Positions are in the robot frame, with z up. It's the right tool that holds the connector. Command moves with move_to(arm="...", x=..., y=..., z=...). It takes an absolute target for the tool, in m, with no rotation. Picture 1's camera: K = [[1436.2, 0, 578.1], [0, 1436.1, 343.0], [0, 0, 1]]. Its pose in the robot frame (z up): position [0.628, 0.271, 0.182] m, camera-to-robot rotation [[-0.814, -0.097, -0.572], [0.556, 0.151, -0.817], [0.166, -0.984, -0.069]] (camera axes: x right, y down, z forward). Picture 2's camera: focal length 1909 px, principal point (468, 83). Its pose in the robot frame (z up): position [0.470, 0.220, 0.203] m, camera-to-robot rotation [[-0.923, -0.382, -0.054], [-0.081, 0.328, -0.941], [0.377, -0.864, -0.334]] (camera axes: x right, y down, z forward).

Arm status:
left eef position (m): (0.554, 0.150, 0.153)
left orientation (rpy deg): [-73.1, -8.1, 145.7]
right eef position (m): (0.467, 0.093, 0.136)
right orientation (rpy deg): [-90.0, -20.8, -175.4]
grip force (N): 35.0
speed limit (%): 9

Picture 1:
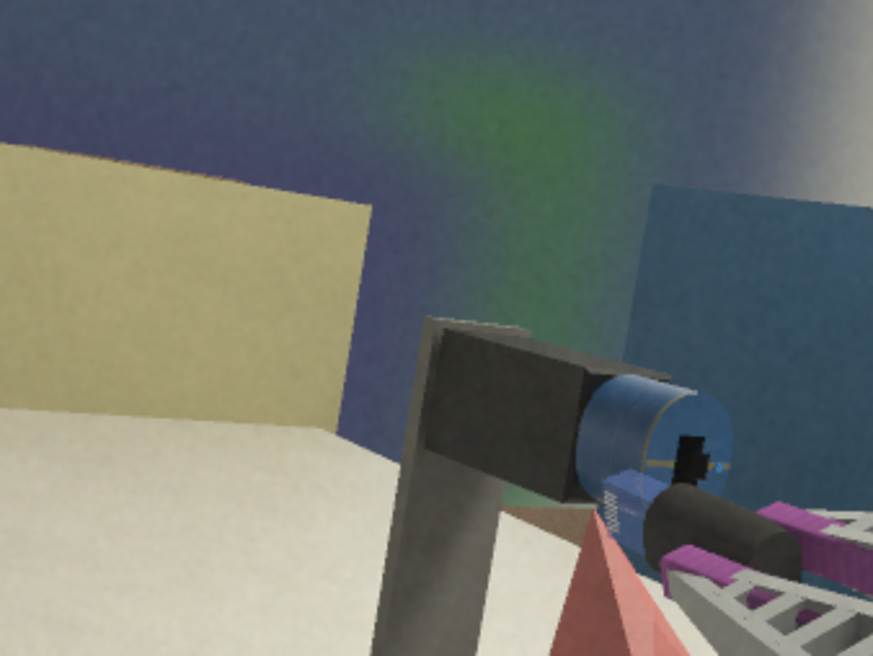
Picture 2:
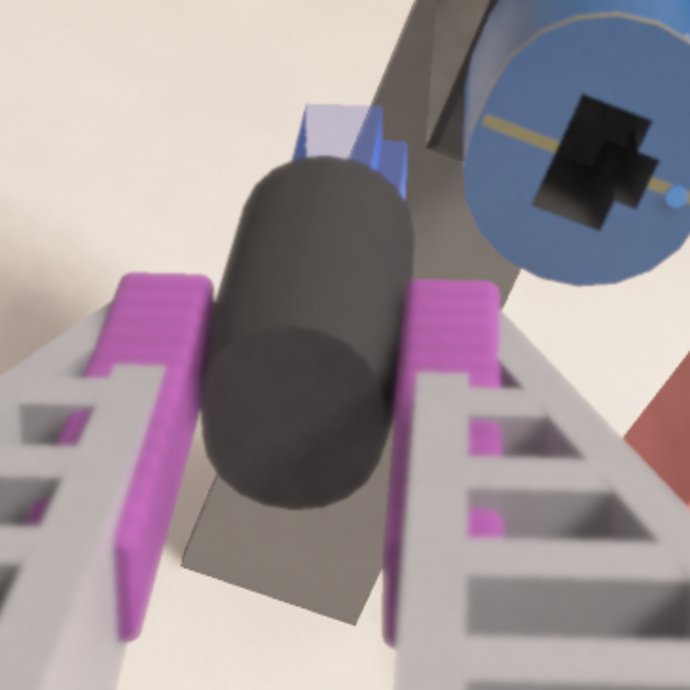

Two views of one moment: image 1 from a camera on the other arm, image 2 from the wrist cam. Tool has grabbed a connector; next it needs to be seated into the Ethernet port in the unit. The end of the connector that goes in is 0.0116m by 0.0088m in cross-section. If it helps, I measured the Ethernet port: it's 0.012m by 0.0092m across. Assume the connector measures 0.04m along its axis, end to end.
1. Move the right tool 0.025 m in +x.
move_to(arm="right", x=0.492, y=0.093, z=0.136)
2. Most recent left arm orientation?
[-73.1, -8.1, 145.7]
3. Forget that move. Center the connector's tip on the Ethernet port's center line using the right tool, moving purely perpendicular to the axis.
move_to(arm="right", x=0.446, y=0.091, z=0.142)
